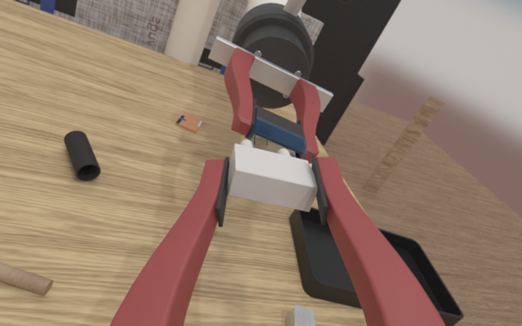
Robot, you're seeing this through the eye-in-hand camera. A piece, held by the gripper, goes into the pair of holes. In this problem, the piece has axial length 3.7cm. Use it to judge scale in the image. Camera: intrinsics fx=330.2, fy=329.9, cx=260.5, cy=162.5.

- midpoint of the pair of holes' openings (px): [277, 151]
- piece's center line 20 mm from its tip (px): [269, 169]
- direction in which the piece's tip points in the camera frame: [-0.08, -0.46, 0.88]
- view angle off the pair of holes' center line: 32°
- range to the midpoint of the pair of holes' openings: 16.0 cm
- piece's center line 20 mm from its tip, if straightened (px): [264, 173]
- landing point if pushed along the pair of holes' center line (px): [264, 145]
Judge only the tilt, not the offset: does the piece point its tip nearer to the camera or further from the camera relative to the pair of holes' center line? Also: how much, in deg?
6° further
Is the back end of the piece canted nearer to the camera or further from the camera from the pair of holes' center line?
nearer
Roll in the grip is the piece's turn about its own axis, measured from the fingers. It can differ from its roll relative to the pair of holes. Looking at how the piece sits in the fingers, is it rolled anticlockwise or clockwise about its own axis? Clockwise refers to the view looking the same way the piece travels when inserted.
clockwise
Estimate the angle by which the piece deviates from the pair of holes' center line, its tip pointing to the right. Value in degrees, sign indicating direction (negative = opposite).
-6
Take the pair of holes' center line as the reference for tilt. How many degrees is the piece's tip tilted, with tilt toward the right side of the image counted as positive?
-6°
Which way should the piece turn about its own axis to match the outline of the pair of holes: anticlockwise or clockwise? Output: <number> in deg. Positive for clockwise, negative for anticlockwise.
+9
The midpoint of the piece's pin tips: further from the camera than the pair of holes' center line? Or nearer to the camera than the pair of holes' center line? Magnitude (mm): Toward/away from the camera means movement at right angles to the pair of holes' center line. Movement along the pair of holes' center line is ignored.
3.5 mm nearer
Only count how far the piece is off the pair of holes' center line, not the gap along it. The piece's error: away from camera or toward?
Toward the camera.
